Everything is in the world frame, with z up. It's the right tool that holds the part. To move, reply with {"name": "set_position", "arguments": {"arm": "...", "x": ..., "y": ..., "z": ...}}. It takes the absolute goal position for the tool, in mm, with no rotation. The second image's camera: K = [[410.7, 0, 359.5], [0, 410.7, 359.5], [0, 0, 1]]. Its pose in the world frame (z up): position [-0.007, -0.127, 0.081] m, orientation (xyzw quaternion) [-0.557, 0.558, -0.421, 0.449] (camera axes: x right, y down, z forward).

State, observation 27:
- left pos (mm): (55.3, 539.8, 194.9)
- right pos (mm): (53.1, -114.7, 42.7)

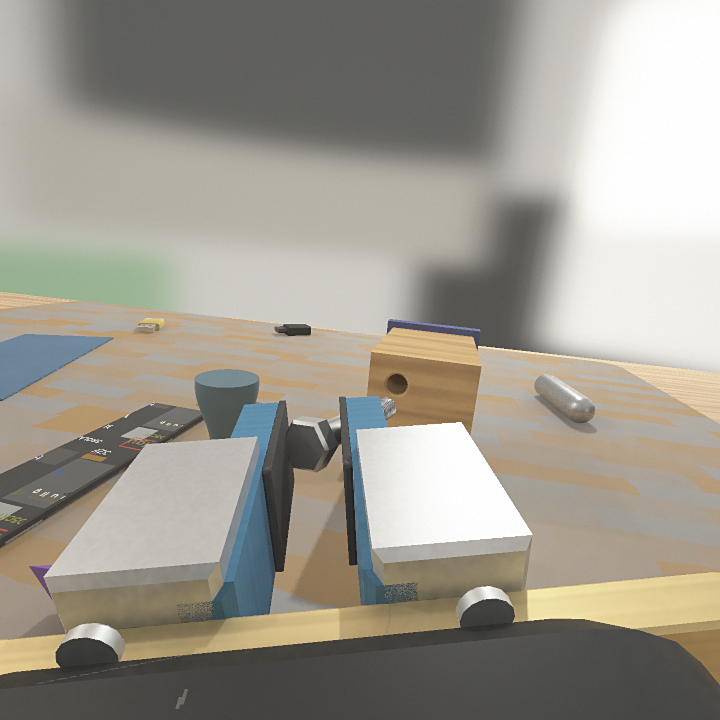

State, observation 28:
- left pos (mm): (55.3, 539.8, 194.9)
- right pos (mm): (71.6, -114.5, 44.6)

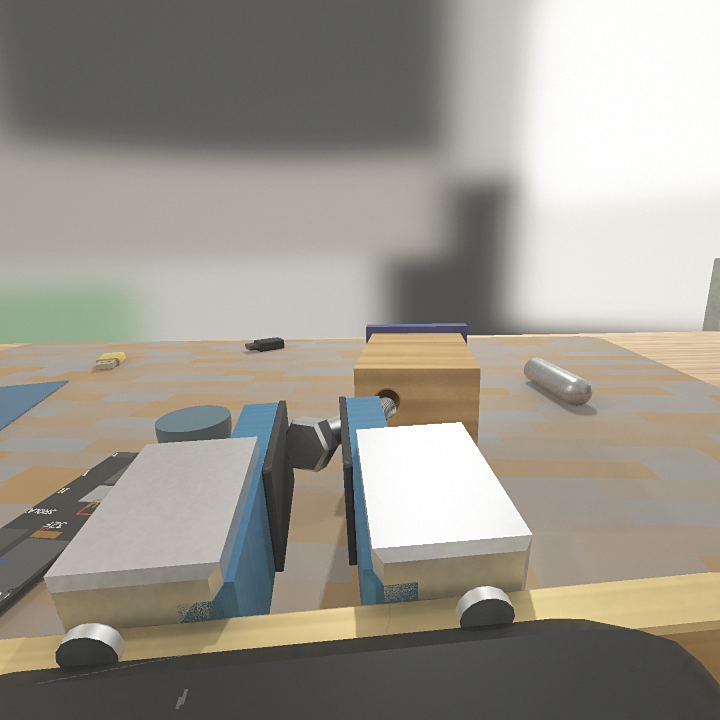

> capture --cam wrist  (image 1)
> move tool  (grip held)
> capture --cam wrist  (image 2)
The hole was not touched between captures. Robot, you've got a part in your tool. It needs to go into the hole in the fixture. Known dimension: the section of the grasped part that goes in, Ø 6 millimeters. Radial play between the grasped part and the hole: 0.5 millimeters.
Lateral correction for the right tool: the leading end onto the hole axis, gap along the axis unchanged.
{"name": "set_position", "arguments": {"arm": "right", "x": 71.6, "y": -114.5, "z": 44.9}}
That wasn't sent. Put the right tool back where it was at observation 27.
{"name": "set_position", "arguments": {"arm": "right", "x": 53.1, "y": -114.7, "z": 42.7}}
